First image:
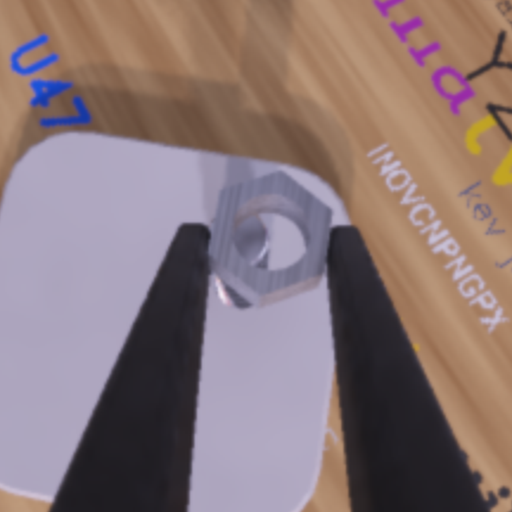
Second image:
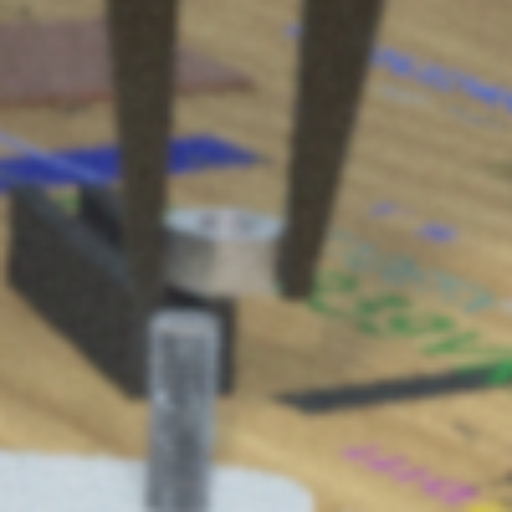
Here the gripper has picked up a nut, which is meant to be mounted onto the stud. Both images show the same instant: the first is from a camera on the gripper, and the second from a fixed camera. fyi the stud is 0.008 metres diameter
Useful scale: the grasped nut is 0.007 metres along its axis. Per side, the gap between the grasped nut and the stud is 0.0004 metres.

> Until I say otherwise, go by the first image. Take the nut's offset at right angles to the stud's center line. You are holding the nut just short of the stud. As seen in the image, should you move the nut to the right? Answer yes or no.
No
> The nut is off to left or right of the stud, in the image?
Right
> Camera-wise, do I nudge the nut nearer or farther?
farther
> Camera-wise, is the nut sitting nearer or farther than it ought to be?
nearer
